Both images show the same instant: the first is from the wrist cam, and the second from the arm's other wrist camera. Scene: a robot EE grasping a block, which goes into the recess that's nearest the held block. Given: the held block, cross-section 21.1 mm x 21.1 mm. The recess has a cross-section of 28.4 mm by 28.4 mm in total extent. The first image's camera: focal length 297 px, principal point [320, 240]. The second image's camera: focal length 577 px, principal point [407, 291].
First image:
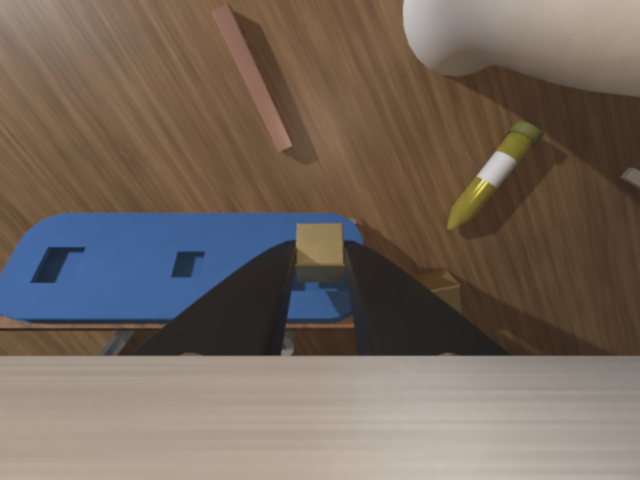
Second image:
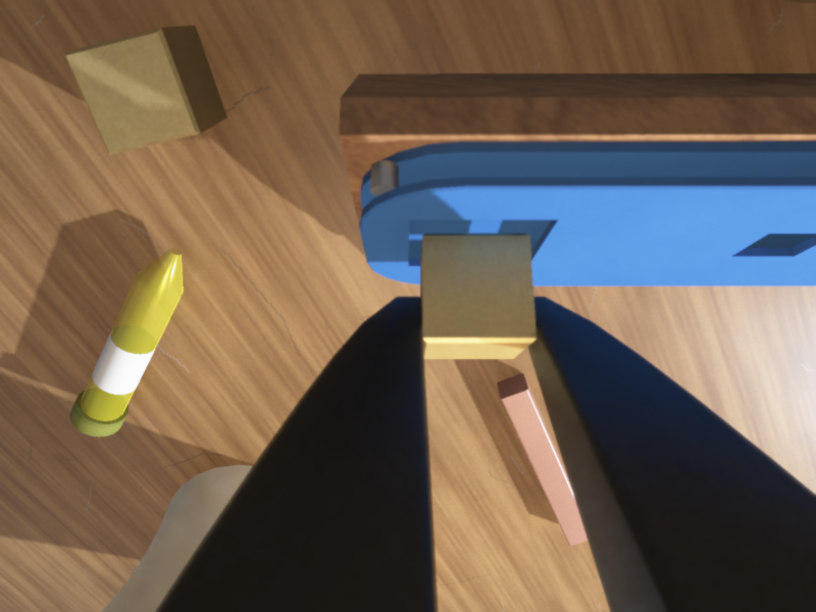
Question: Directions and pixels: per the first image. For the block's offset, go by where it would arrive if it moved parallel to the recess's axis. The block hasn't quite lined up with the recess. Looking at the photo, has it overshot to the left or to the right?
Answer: It has overshot to the right.
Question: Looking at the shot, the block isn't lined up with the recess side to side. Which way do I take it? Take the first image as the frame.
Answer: Left
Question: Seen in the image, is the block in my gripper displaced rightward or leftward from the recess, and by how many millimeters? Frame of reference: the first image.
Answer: Rightward, 1.1 mm
